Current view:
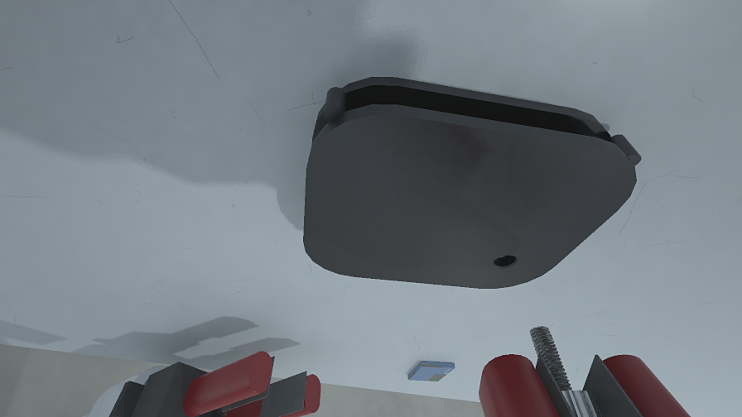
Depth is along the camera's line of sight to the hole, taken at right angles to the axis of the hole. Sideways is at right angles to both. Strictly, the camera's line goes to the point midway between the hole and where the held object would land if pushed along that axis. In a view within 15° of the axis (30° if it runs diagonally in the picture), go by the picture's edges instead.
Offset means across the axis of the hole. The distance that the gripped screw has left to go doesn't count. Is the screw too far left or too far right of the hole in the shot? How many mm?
Right, 3.5 mm
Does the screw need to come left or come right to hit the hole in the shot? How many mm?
Left, 3.5 mm
